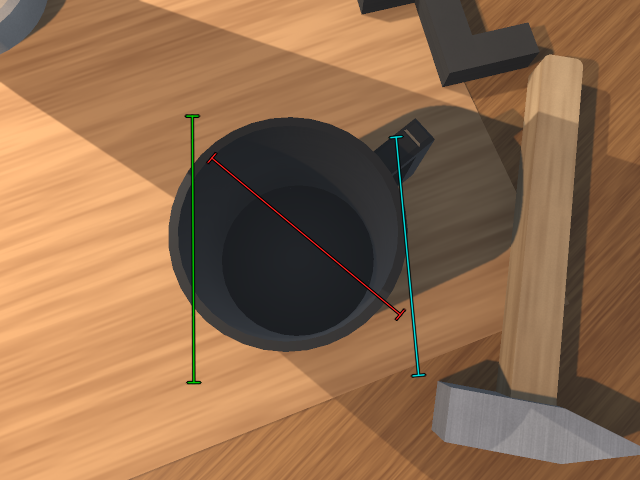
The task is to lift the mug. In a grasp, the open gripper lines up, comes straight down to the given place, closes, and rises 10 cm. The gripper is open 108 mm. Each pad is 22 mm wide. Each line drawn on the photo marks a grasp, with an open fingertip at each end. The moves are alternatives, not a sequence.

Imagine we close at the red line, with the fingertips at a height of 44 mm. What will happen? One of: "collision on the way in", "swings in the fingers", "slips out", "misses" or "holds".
holds

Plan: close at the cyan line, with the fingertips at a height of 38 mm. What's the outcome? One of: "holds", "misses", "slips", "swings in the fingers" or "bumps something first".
holds
